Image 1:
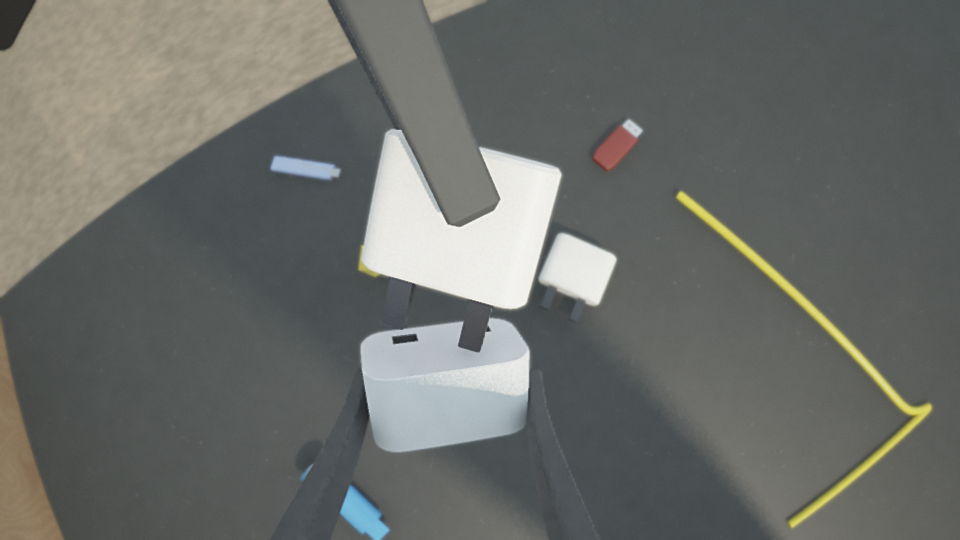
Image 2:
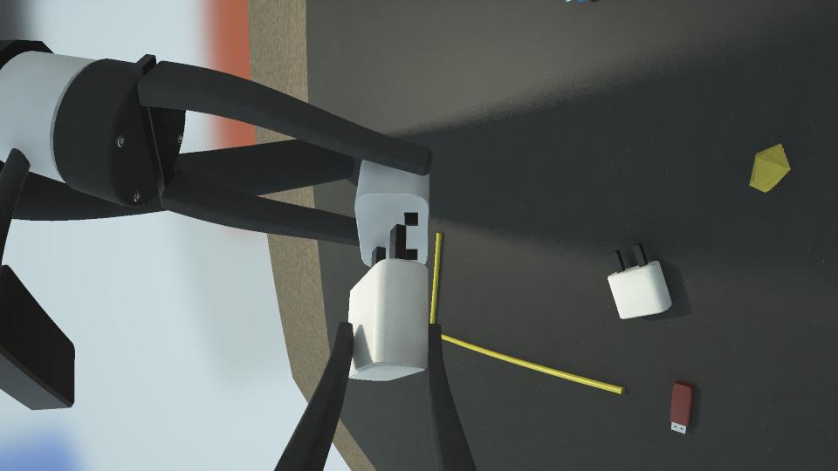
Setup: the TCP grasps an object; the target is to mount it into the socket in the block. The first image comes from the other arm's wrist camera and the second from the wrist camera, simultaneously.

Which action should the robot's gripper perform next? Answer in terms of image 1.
Tilt the object's tail end 15° left, pivoting on its tip. Twist it 23° counterclockwise, as seen from its tail end. Move the object 3.0 mm right and 9.5 mm away from the camera. Then guide it straight in.

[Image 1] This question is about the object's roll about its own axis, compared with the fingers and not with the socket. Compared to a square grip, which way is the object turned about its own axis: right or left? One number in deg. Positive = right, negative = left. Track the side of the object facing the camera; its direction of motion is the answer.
-23
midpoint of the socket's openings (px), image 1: (441, 334)
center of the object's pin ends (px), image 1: (431, 336)
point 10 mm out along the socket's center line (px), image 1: (439, 303)
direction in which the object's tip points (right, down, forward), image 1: [-0.23, 0.93, 0.28]
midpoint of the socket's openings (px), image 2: (411, 237)
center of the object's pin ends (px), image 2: (388, 238)
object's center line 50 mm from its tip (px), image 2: (383, 367)
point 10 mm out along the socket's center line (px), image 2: (410, 257)
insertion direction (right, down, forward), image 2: [0.01, -0.75, 0.66]
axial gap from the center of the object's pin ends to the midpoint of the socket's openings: 4.3 mm
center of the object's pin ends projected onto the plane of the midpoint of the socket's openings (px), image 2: (388, 230)
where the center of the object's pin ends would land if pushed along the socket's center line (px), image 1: (432, 350)

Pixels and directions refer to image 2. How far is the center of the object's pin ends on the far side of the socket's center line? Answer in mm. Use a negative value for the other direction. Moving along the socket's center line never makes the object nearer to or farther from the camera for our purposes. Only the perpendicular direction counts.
-3.6

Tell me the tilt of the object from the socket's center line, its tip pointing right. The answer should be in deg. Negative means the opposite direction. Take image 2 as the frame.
-1
